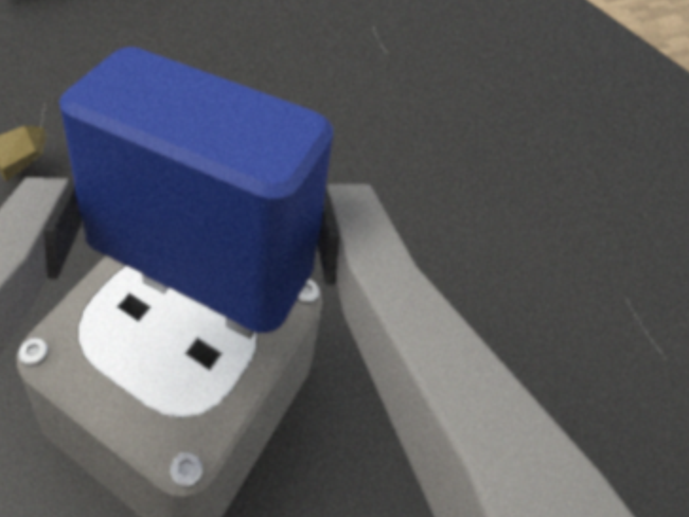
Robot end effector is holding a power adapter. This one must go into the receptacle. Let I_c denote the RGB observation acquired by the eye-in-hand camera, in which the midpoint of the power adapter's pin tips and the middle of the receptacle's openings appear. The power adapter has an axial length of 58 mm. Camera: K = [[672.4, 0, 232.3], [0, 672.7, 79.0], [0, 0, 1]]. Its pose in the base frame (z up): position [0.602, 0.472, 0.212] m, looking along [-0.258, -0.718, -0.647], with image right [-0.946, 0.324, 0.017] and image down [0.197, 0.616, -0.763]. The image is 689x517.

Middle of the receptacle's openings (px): (167, 329)
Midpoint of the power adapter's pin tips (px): (199, 305)
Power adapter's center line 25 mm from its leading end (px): (197, 232)
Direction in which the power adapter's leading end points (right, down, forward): [-0.01, 0.79, 0.61]
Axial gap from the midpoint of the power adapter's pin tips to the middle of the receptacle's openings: 20.4 mm
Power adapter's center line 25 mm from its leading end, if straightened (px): (197, 236)
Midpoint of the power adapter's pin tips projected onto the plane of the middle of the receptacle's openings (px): (200, 350)

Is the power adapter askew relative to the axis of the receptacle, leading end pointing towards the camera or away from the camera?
Towards

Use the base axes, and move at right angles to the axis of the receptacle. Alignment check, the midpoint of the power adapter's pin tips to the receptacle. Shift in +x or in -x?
+x

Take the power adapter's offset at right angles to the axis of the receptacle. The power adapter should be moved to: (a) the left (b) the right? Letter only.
a

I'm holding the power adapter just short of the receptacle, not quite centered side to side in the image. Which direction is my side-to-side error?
Rightward.

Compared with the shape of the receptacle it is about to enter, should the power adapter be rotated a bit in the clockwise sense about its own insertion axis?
Yes

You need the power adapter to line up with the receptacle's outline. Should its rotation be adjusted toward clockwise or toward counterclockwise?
It should be adjusted toward clockwise.

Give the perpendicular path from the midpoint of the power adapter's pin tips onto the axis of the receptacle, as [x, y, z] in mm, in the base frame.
[6.1, -7.9, 0.0]

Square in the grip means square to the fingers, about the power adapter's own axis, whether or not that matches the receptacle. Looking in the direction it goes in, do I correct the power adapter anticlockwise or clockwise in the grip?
anticlockwise

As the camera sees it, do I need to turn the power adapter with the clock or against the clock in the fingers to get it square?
against

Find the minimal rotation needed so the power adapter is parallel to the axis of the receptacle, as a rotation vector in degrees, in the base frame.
[-3, 1, 0]

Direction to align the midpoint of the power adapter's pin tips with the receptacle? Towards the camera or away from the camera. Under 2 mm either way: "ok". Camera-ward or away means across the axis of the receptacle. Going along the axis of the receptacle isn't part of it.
Away

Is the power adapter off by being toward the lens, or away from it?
Toward the lens, 6.3 mm.
